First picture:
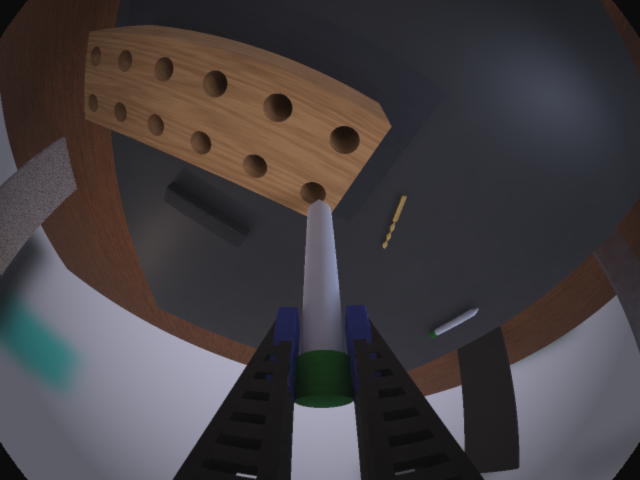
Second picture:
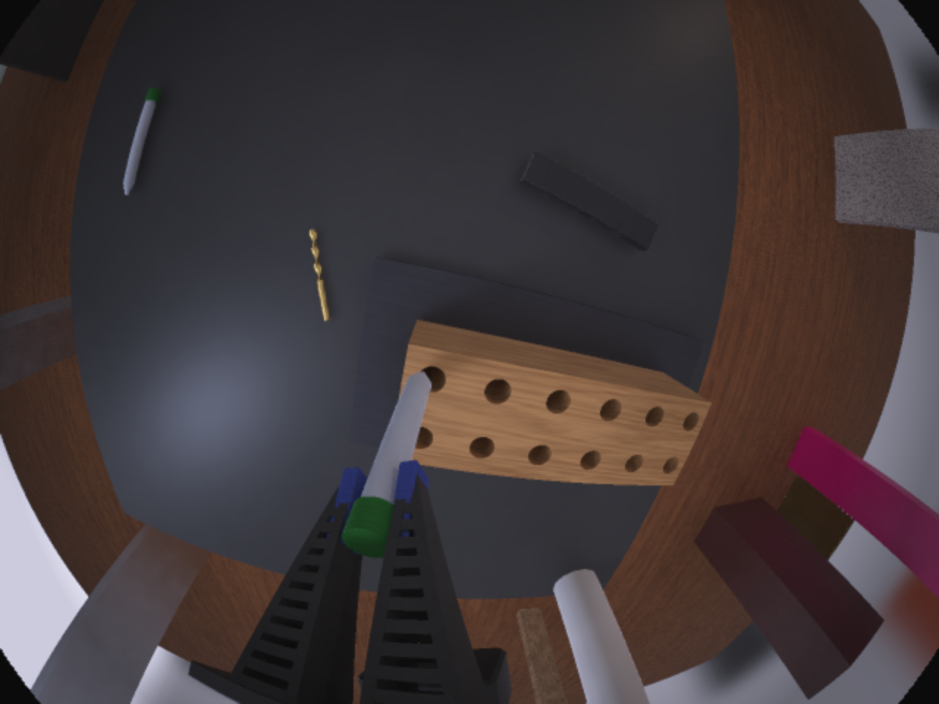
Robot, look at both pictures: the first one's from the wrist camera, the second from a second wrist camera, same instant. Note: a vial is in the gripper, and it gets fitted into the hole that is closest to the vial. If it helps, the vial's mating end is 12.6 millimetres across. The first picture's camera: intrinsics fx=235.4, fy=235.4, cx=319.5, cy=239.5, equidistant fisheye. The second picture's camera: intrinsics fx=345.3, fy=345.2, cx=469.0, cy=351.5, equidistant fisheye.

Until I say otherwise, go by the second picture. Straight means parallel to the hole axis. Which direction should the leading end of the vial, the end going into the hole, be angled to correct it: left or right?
left
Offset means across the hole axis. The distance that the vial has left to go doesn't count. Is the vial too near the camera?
Yes
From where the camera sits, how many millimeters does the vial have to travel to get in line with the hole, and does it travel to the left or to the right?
5 mm, to the right
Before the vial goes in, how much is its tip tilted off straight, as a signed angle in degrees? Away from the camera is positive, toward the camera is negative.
-9°
